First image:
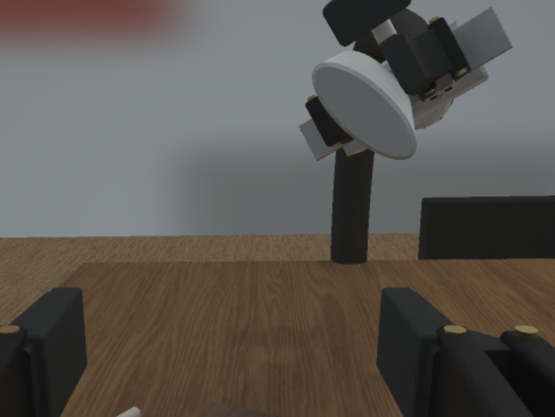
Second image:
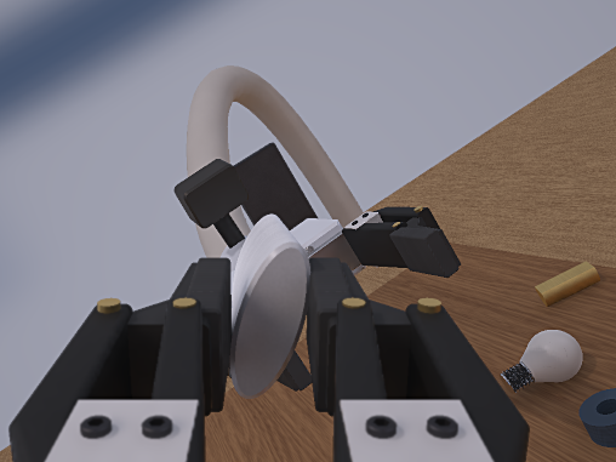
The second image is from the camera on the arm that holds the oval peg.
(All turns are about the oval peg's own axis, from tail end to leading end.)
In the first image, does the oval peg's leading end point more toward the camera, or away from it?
toward
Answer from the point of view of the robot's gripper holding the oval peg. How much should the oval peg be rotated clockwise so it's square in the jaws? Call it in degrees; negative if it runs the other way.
-18
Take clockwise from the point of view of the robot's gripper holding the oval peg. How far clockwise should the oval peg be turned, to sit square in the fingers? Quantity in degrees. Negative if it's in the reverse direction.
-18
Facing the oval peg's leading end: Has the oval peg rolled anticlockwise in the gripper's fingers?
yes
